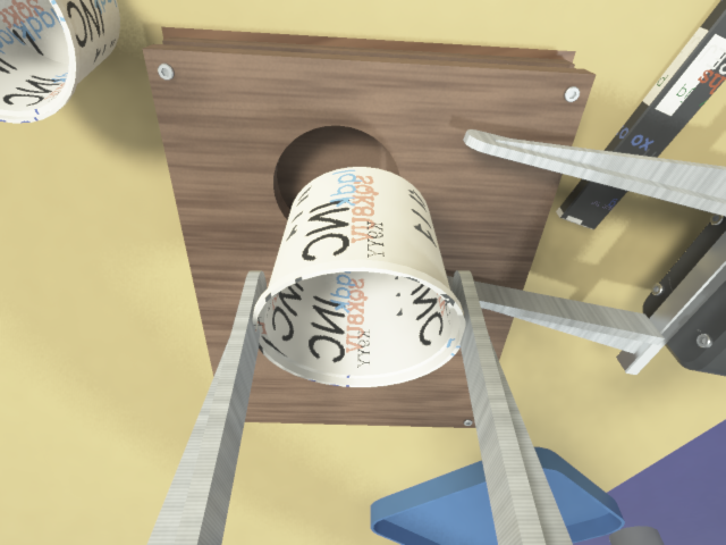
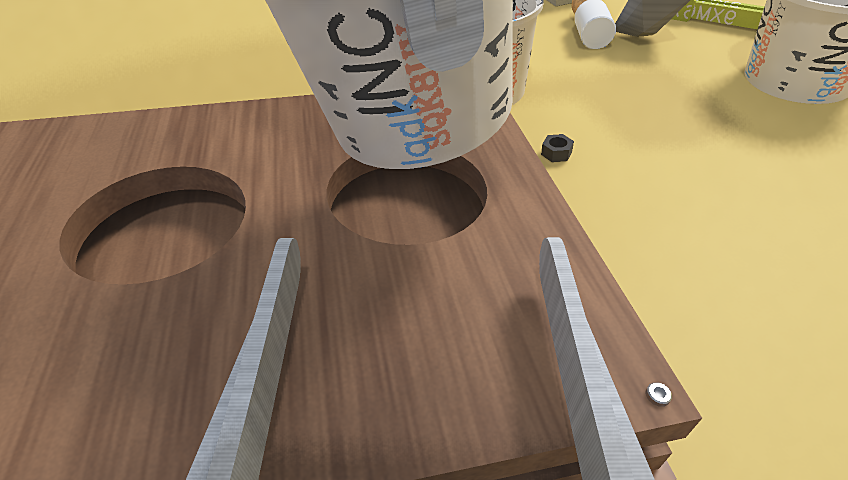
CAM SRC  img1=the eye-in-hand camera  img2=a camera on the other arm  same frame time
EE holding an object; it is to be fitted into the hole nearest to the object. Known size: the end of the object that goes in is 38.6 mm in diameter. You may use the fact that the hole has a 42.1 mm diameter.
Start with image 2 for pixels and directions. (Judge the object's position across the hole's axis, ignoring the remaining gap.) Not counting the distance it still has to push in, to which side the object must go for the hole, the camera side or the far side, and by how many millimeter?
To the far side, 6.8 mm.
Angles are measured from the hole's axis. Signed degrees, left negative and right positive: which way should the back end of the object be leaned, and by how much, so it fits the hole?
+12.8°
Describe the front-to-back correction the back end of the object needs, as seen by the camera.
Leaning away from the camera
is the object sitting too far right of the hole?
yes
